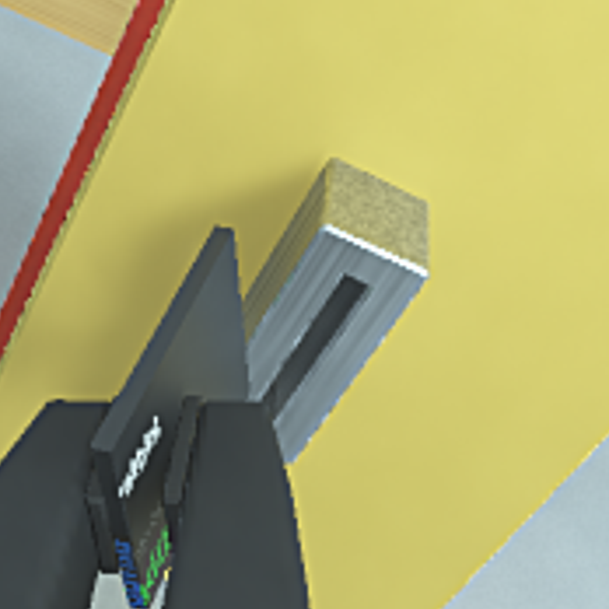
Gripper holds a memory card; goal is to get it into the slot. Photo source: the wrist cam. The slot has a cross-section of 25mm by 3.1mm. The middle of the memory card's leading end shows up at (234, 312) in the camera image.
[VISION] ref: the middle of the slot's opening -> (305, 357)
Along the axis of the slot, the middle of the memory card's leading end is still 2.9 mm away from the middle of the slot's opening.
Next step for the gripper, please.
Swing the memory card's rear end 11.9° to the right and 4.8° toward the viewer, pivoting on its leading end. Twist it 28.2° clockwise, as seen from its rear end. Shift the memory card 0.87 cm to the right and 0.74 cm away from the viewer. Then push it straight in.
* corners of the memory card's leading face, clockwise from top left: (215, 224), (234, 227), (251, 390), (234, 387)
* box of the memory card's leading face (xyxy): [215, 224, 251, 390]
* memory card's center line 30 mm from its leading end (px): (128, 519)
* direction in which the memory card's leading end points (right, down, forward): [0.25, -0.68, 0.69]
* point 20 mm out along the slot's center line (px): (290, 482)
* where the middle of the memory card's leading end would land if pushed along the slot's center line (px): (237, 296)
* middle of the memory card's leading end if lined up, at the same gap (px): (303, 373)
